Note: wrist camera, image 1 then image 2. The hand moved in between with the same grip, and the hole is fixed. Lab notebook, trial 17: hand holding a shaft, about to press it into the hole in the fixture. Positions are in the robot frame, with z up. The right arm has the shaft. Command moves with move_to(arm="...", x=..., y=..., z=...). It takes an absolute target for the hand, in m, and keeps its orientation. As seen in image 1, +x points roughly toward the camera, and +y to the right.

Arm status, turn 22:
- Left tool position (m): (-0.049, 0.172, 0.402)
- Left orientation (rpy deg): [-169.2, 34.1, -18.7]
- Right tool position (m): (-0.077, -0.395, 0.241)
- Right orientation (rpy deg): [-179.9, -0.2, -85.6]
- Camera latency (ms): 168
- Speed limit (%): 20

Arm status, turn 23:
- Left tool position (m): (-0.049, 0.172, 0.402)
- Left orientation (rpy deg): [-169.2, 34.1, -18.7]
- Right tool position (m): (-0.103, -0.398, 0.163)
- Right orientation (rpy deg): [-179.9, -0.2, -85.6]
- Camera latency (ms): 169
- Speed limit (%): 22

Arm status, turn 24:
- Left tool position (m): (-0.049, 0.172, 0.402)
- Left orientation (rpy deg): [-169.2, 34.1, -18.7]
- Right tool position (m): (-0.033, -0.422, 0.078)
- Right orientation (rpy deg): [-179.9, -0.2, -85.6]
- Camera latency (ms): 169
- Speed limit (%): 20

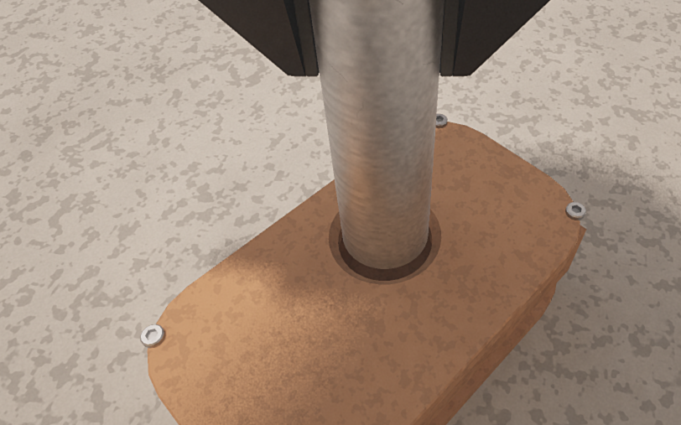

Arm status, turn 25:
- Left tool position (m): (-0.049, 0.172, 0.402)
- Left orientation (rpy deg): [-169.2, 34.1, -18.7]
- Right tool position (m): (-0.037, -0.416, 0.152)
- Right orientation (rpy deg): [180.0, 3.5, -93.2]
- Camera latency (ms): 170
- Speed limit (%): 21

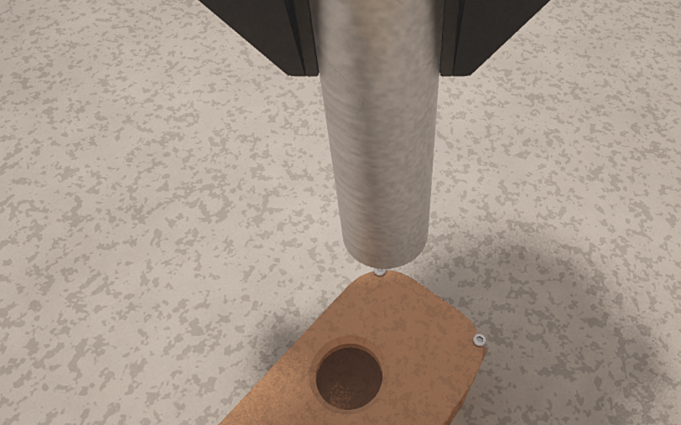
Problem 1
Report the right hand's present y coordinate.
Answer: -0.416 m

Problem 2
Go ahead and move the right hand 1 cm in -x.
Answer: move_to(arm="right", x=-0.047, y=-0.416, z=0.152)

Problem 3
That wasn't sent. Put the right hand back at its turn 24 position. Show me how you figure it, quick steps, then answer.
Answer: Now at (-0.037, -0.416, 0.152)
Move by (0.004, -0.006, -0.074)
x: -0.037 + 0.004 = -0.033
y: -0.416 - 0.006 = -0.422
z: 0.152 - 0.074 = 0.078
=> move_to(arm="right", x=-0.033, y=-0.422, z=0.078)
